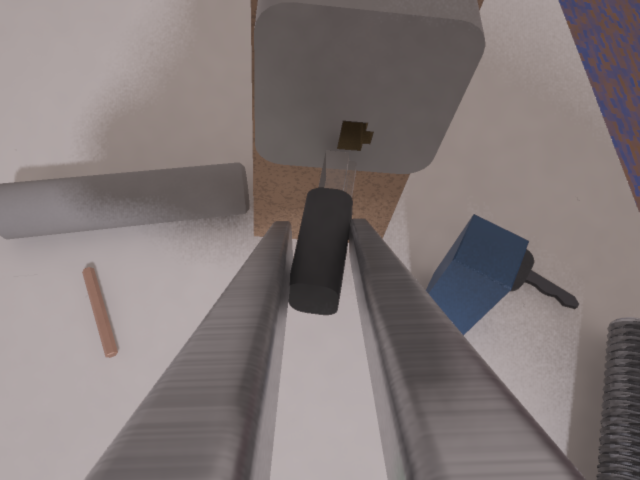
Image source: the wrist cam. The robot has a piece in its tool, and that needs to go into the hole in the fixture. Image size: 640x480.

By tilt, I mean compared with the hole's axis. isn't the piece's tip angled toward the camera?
no
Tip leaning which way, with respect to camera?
Away from the camera.
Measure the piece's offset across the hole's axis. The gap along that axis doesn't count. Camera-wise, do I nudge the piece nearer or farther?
nearer
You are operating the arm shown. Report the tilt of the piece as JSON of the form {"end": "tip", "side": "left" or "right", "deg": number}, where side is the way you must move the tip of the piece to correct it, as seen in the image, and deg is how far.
{"end": "tip", "side": "left", "deg": 7}
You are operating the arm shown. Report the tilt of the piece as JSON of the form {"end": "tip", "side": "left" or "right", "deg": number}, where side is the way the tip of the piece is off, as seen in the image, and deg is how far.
{"end": "tip", "side": "right", "deg": 7}
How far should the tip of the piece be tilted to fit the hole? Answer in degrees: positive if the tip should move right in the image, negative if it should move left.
-7°
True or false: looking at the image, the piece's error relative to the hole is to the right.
False
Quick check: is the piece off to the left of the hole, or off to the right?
It's off to the left.
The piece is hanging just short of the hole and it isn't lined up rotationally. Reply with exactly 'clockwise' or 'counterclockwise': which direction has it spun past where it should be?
counterclockwise
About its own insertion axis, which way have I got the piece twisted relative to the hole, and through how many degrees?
Counterclockwise, through 7 degrees.
